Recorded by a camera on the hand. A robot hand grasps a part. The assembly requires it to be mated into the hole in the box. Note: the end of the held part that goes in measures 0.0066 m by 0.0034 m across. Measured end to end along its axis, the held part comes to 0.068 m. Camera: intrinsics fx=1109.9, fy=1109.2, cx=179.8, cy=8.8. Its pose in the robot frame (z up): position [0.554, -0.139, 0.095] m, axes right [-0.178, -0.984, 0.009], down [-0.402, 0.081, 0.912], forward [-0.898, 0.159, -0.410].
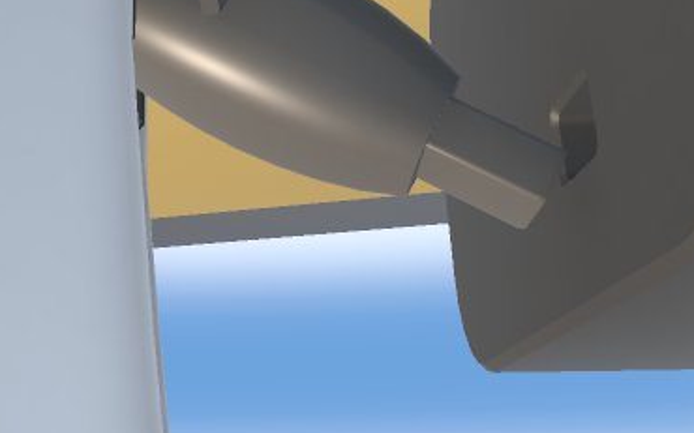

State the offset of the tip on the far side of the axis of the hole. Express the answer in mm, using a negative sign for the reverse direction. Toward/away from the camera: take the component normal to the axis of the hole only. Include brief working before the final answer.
Tip at [545, 192], hole at [572, 130]
Gap along the axis ≈ 2.1 mm
Pushed straight in, it lands at [582, 191]
Its miss has a component of 5.2 px towards the camera
Scale that way ≈ 5.26 px/mm
Offset = 5.2 / 5.26 = 1.0 mm
So: -1.0
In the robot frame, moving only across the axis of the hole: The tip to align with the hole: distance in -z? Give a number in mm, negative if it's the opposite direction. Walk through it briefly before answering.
Move down in the image ≈ -3.5 mm, along [-0.27, 0.03, 0.96]
Move away from the camera ≈ 1.0 mm, along [-0.95, 0.12, -0.28]
z: -3.5 × 0.96 + 1.0 × -0.28 = -3.6 mm
So: 3.6
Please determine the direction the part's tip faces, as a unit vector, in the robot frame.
[-0.06, -0.86, 0.51]
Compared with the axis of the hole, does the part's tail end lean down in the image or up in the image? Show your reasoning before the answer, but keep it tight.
Tip at [545, 192]
20 mm back along its center line: [237, 42]
If it were straight, that would be at [194, 200]
The difference has a component of 158.9 px up in the image
At about 16.73 px/mm, that's 158.9 / 16.73 = 9.5 mm
Its tail end leans asin(9.5 / 20) = 28° that way, so its tip points down in the image
So: up
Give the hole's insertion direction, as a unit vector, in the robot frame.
[-0.12, -0.99, 0.00]
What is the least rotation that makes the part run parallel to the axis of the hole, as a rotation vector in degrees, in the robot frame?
[30, -4, -3]
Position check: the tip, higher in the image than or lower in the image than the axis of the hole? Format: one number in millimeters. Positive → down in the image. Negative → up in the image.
3.5
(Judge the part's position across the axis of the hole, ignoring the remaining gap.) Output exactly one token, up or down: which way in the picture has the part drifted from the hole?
down
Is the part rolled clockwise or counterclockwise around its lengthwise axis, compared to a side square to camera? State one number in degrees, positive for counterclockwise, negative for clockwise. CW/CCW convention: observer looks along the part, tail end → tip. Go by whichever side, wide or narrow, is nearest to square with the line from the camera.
19
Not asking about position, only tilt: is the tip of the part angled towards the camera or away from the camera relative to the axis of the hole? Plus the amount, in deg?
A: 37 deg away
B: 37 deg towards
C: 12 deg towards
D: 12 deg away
C
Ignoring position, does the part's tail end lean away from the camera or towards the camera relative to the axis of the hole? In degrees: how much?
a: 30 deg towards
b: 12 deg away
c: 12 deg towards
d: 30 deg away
b
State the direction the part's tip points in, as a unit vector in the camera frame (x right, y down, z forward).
[0.86, 0.42, -0.29]
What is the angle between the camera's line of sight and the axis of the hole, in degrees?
74
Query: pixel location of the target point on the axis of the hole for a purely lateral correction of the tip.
[536, 131]
